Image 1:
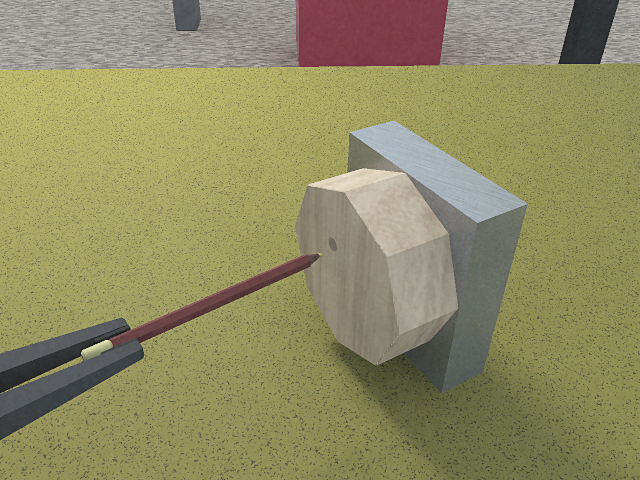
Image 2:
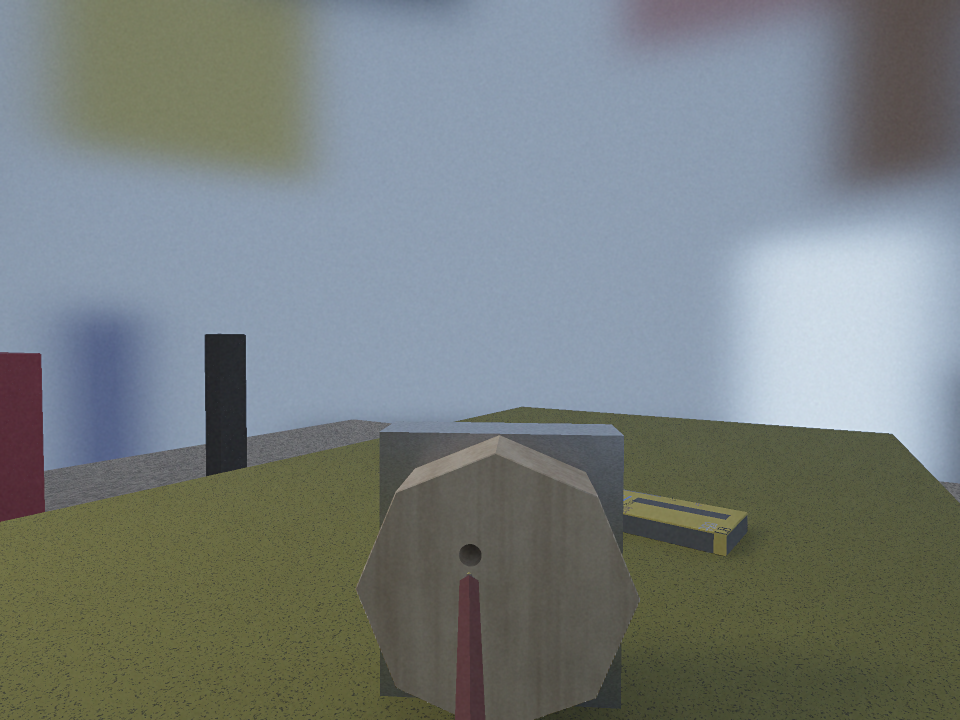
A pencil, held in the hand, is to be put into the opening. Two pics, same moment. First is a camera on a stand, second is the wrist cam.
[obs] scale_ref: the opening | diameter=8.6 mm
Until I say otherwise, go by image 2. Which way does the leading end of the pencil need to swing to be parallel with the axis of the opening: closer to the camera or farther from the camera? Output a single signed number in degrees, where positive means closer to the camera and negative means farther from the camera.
1

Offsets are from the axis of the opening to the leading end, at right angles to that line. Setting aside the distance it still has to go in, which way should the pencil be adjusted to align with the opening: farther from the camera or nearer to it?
Nearer

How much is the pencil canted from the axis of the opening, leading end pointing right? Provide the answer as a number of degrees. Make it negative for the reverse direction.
-6
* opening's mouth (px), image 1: (332, 244)
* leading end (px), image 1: (322, 254)
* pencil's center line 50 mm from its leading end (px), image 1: (243, 288)
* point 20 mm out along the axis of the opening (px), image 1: (301, 255)
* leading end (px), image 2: (468, 573)
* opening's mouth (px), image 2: (470, 555)
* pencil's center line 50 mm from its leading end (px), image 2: (469, 652)
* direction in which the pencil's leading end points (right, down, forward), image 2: [-0.02, -0.03, 1.00]
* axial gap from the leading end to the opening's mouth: 6.8 mm
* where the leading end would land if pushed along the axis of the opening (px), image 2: (470, 565)
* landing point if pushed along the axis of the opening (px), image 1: (332, 250)

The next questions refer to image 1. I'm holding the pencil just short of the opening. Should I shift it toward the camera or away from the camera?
I should shift it toward the camera.
